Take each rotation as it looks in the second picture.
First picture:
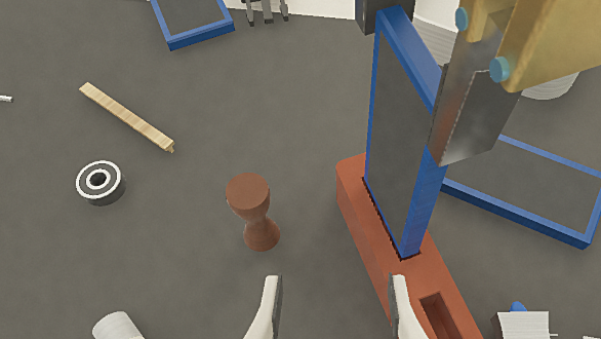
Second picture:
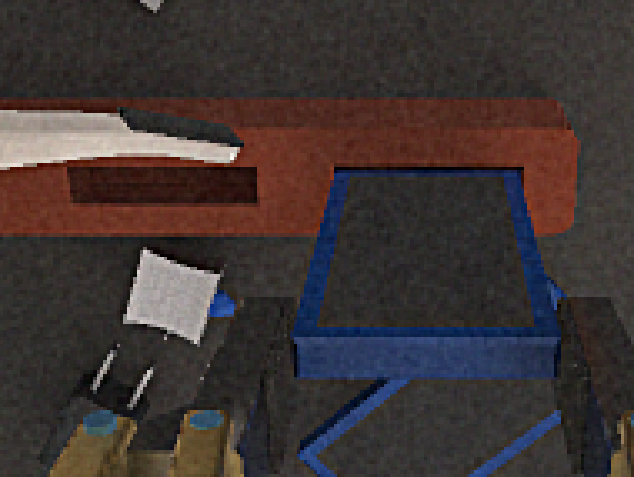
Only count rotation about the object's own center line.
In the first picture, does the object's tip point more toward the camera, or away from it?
Away
